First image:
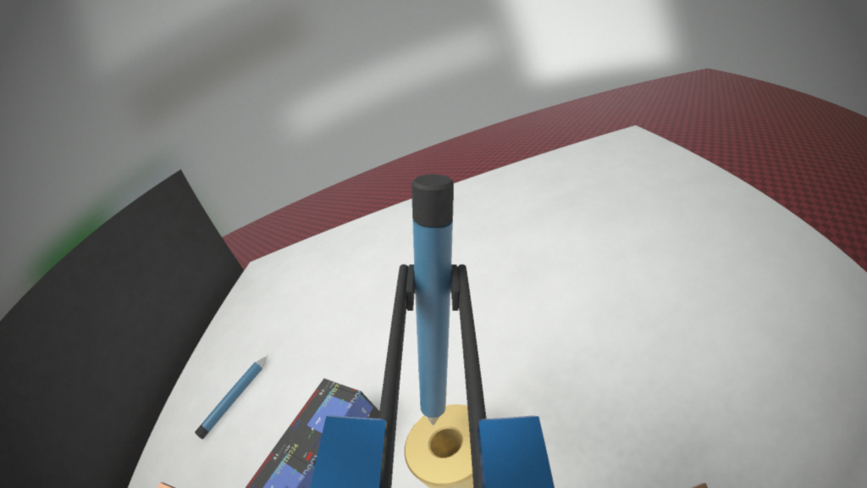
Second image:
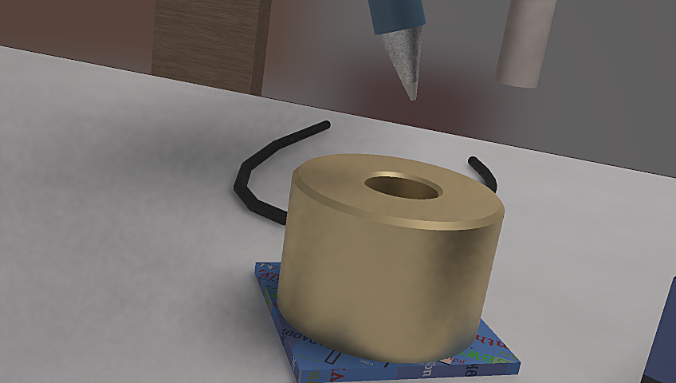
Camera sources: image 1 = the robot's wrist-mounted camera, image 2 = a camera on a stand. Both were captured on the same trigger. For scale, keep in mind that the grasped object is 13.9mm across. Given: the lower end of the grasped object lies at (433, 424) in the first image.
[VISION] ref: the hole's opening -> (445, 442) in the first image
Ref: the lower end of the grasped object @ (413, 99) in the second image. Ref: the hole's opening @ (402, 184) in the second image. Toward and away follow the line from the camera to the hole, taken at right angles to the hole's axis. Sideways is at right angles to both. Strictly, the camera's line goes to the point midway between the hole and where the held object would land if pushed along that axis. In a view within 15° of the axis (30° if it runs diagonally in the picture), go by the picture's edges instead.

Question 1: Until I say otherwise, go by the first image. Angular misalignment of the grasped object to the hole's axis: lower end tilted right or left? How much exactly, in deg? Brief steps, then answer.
Lower end at (433, 424)
50 mm back along its center line: (433, 373)
If it were straight, that would be at (396, 378)
The difference has a component of 31.6 px right
At about 2.04 px/mm, that's 31.6 / 2.04 = 15.5 mm
Its top leans asin(15.5 / 50) = 18° that way, so its lower end points left
=> Left, 18 degrees
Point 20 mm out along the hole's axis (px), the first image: (434, 429)
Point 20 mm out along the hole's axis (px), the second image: (414, 115)
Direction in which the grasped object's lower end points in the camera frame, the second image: [0.21, 0.95, 0.24]
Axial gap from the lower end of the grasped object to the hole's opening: 24.4 mm
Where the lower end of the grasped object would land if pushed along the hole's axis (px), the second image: (398, 184)
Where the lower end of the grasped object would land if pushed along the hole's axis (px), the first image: (446, 440)
